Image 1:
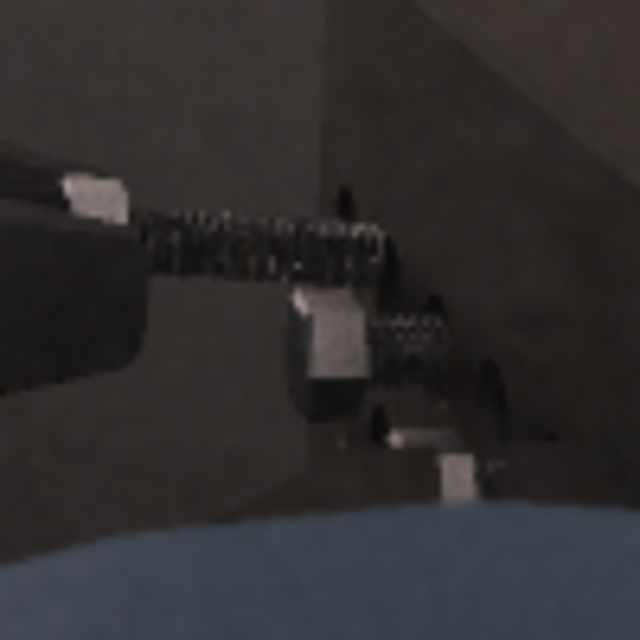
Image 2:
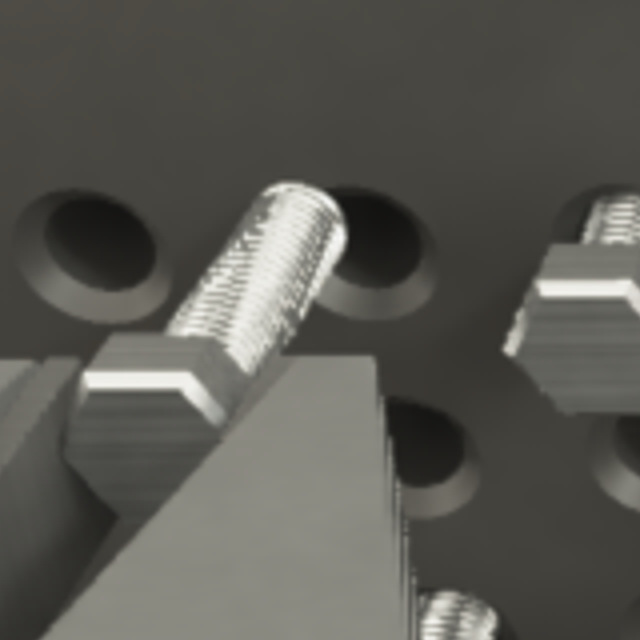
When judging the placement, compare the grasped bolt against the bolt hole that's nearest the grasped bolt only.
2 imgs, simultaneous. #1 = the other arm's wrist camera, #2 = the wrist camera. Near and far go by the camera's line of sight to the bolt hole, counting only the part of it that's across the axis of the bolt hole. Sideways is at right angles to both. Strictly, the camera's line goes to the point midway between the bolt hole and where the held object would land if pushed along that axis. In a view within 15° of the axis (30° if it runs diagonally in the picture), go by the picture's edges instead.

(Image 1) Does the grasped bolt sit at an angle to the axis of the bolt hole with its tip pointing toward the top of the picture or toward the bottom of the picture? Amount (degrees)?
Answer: Down, 4 degrees

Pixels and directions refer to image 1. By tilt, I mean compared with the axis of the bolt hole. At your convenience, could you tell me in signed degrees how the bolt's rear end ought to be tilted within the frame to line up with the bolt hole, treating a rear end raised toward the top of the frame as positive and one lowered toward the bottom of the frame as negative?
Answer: -4°

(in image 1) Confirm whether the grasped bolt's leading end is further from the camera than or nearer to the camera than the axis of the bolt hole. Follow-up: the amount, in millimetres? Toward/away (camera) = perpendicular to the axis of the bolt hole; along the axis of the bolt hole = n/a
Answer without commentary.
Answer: Further, 2 mm

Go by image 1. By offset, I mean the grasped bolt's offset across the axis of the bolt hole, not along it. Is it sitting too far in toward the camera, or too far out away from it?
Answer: Too far out away from it

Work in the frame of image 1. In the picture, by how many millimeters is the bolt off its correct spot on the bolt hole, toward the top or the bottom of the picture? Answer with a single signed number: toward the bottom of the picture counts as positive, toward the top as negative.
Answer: -2 mm

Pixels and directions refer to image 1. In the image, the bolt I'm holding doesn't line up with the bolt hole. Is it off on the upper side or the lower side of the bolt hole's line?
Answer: upper
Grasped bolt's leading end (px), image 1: [375, 255]
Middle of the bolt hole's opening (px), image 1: [388, 291]
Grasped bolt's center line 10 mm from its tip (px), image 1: [207, 245]
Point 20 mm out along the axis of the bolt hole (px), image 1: [41, 299]
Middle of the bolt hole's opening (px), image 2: [361, 254]
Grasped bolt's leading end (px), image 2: [299, 225]
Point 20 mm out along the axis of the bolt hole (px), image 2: [218, 546]
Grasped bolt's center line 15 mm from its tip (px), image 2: [182, 407]
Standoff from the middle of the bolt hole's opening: 0 mm
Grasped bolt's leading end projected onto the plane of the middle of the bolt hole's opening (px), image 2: [301, 222]
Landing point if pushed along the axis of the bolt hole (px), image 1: [380, 255]

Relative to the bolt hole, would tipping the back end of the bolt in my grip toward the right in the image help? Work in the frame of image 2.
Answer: Yes
